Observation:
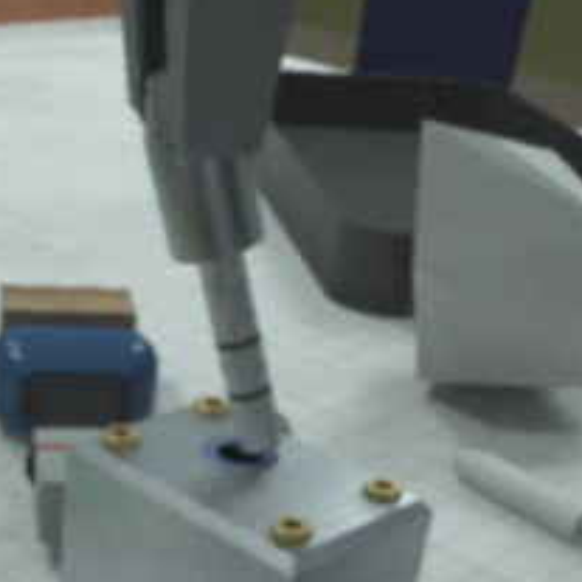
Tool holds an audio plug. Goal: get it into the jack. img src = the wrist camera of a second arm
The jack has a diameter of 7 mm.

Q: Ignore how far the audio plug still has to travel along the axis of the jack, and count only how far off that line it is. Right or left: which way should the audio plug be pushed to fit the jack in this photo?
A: It should be pushed to the left.
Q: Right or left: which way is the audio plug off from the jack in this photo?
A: It's off to the right.
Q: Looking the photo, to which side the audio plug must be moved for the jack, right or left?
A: Left
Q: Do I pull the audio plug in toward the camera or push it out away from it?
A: Push it out away from the camera, 2 mm.
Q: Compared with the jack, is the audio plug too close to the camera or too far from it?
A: Too close
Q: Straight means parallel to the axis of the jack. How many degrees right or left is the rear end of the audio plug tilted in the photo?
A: 19° left.
